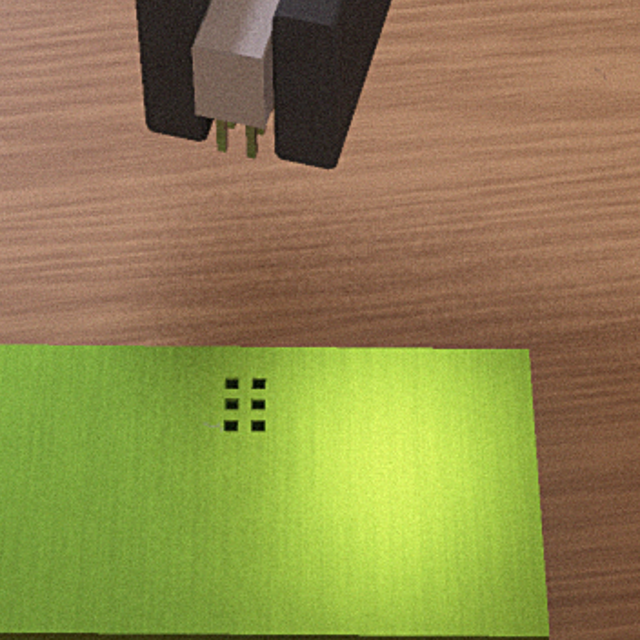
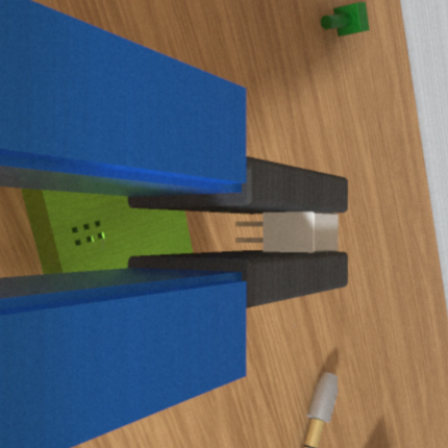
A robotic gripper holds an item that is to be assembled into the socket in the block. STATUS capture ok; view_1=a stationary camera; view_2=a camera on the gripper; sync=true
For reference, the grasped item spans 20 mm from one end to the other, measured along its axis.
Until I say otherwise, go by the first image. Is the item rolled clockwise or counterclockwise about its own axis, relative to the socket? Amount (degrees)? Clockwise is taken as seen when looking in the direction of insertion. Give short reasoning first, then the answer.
Across its tip, its midline runs from [227, 124] to [265, 132]
Matched to the socket, that would run from [226, 128] to [265, 128]
So it's rolled about 15° clockwise
Answer: 15° clockwise
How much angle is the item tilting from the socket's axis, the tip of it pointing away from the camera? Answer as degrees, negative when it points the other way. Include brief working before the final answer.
If it were straight, the item would be seen about 44° from end-on
It's seen about 38° from end-on
Its tail end leans 44 - 38 = 6° closer to the camera, so its tip points farther from the camera
Answer: 6
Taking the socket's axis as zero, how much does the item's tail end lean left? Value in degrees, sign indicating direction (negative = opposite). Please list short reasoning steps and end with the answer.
Tip at [245, 128]
10 mm back along its center line: [244, 72]
If it were straight, that would be at [245, 66]
The difference has a component of 1.7 px left
At about 8.93 px/mm, that's 1.7 / 8.93 = 0.2 mm
Its tail end leans asin(0.2 / 10) = 1° that way, so its tip points right
Answer: 1
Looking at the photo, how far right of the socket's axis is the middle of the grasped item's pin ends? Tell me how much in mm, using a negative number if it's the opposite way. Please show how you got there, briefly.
Tip at [245, 128], socket at [244, 404]
Gap along the axis ≈ 54.3 mm
Pushed straight in, it lands at [246, 415]
Its miss has a component of 1.9 px right
Scale that way ≈ 7.64 px/mm
Offset = 1.9 / 7.64 = 0.2 mm
Answer: 0.2
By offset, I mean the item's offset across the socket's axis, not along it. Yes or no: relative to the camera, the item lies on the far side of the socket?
No
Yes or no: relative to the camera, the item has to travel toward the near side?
No
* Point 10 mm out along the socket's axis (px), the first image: [244, 356]
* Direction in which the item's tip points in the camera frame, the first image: [-0.01, 0.59, 0.81]
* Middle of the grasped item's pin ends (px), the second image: [246, 232]
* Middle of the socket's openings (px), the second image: [88, 233]
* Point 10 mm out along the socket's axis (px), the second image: [112, 233]
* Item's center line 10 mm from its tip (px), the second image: [285, 232]
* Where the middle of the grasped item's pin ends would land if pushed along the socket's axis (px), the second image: [93, 230]
